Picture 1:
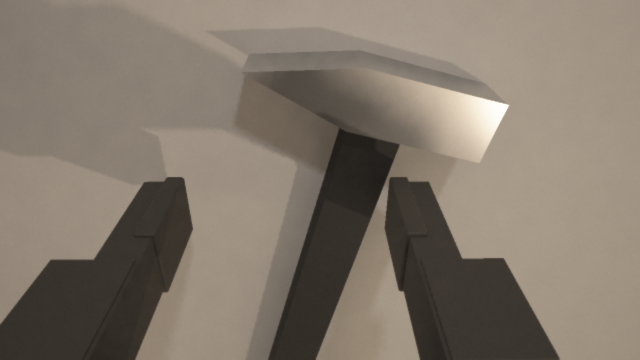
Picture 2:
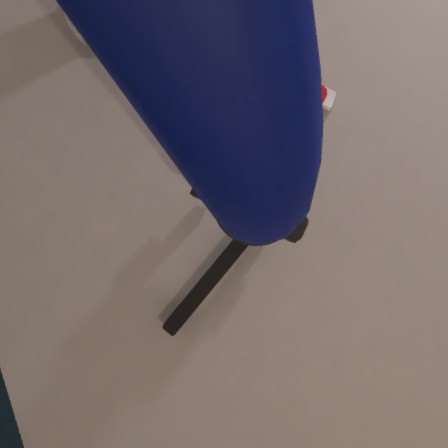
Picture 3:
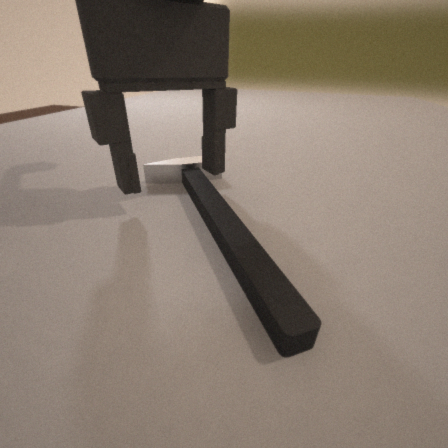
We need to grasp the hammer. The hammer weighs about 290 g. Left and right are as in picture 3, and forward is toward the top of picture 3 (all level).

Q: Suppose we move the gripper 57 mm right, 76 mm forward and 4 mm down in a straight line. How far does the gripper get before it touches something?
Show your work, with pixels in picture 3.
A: Path of the gripper's tip: [175, 179] to [232, 159]
Height above the table: 20 mm to 16 mm
After 22 mm, a finger hits the hammer at [222, 162].
Answer: About 22 mm
